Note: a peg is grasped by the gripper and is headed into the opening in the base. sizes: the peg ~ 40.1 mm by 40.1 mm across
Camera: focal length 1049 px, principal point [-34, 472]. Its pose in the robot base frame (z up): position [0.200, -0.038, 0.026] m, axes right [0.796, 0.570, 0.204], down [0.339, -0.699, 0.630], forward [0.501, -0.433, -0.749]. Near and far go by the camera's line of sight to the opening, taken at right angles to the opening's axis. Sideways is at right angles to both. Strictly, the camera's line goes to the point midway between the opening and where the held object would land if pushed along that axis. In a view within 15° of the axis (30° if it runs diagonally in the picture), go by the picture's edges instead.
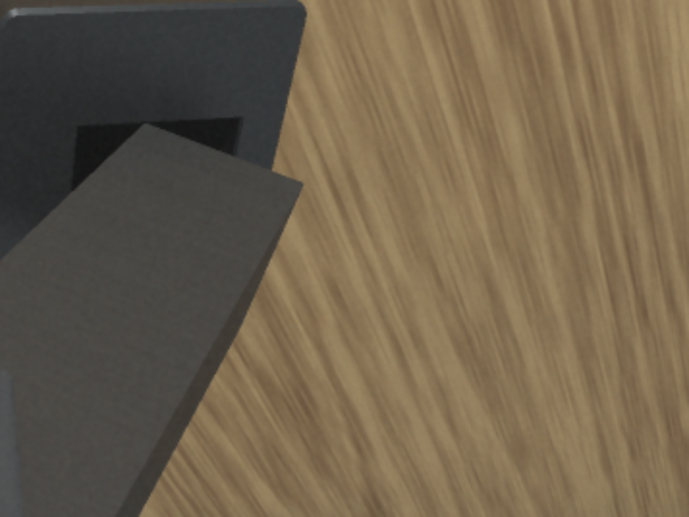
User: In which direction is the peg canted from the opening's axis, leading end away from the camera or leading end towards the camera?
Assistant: Away
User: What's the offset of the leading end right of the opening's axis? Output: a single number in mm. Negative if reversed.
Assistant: +5.0
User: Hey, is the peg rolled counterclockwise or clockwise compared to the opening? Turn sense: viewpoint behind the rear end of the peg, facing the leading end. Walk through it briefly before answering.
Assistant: Across its leading end, its midline runs from [120, 198] to [271, 258]
Matched to the opening, that would run from [117, 212] to [275, 245]
So it's rolled about 10° clockwise
=> Clockwise
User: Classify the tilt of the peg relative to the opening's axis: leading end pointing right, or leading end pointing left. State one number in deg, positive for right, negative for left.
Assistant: +24
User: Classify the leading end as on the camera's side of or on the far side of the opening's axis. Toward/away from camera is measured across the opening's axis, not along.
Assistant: Far side
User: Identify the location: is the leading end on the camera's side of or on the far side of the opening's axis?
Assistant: Far side
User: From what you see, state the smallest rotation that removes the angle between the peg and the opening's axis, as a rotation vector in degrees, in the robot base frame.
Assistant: [-18, 32, 0]
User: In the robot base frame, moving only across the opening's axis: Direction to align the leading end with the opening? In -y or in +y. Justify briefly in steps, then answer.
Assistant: Move right ≈ -5.0 mm, along [0.25, 0.97, 0.00]
Move away from the camera ≈ -4.8 mm, along [0.97, -0.25, 0.00]
y: -5.0 × 0.97 + -4.8 × -0.25 = -3.6 mm
=> -y
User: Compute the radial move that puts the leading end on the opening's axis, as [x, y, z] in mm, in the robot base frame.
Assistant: [-5.9, -3.7, 0.0]
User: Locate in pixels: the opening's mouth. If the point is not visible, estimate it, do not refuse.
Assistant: [148, 203]
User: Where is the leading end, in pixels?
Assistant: [194, 228]
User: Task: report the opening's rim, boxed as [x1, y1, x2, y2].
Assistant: [63, 119, 241, 282]
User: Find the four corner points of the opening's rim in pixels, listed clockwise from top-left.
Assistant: [78, 128], [241, 119], [210, 270], [63, 282]
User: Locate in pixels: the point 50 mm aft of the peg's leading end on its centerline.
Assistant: [133, 311]
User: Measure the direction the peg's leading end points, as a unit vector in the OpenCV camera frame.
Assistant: [0.42, -0.53, 0.74]
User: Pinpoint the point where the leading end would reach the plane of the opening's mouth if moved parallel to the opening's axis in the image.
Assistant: [174, 203]
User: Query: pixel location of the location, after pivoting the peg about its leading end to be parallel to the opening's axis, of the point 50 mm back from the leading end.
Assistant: [281, 335]
